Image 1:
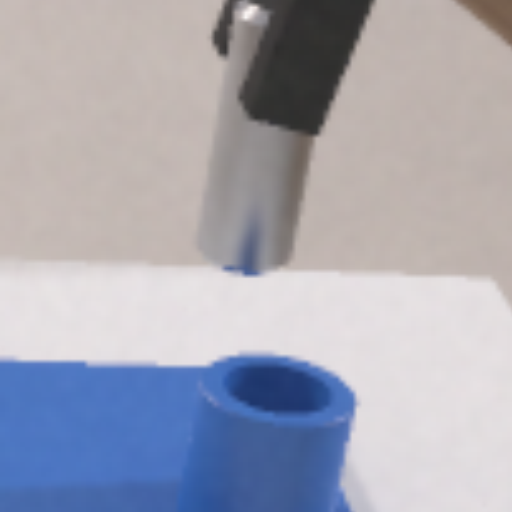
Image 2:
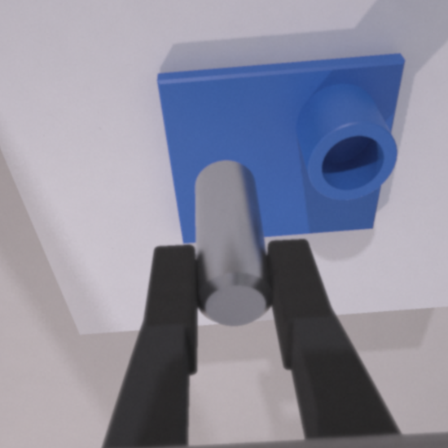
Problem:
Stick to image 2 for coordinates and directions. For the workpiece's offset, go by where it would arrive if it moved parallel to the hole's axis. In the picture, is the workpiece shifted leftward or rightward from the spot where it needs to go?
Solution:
It's shifted leftward.

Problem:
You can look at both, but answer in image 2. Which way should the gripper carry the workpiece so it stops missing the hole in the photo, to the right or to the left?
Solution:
It should carry it to the right.
